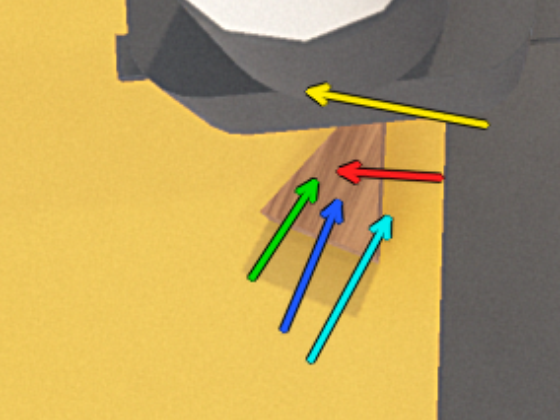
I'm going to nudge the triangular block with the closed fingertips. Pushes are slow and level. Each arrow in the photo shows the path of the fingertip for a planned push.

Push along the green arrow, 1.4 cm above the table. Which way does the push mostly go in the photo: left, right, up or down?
up

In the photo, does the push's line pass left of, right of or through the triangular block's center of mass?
Left of it

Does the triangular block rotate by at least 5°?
Yes.
